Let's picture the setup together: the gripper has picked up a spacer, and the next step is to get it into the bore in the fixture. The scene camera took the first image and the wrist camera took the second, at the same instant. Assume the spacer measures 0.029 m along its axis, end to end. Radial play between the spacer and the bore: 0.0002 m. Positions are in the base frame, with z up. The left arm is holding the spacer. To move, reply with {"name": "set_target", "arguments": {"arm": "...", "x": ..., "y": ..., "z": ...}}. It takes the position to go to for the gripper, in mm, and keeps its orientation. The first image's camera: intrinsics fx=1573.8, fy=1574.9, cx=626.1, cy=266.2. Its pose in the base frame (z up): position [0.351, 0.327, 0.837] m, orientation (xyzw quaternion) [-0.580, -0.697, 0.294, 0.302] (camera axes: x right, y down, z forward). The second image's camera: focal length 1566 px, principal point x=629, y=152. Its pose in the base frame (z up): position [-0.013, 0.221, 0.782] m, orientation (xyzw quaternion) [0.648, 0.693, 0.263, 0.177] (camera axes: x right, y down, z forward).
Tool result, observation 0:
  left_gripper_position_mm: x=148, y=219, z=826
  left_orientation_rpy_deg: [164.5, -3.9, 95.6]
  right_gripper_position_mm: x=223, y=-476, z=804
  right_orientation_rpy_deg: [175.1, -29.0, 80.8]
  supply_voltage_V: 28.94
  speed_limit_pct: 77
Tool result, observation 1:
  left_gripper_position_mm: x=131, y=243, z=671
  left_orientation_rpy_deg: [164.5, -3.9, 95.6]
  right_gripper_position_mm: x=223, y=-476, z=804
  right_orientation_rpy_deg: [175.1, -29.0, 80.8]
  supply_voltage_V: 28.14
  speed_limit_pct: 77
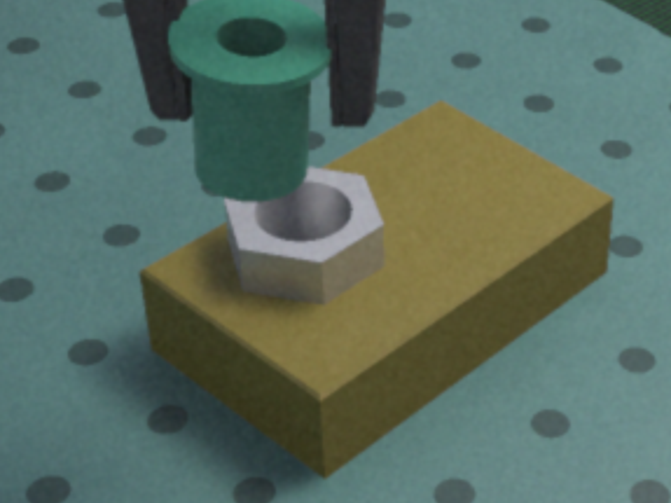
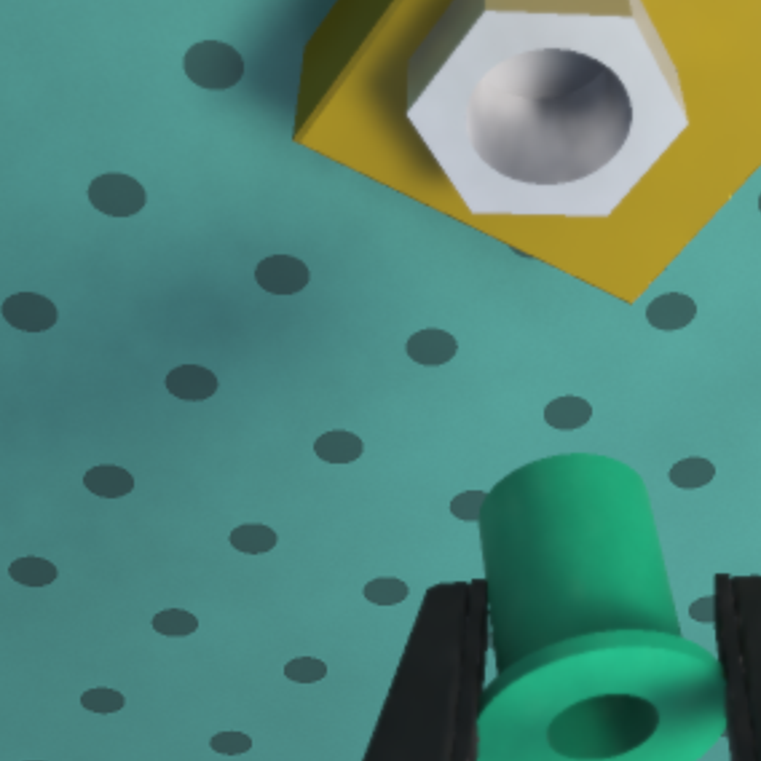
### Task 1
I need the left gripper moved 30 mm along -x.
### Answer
{"name": "set_target", "arguments": {"arm": "left", "x": 101, "y": 243, "z": 671}}

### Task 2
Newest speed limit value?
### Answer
77%

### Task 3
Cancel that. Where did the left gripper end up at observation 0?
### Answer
x=148, y=219, z=826
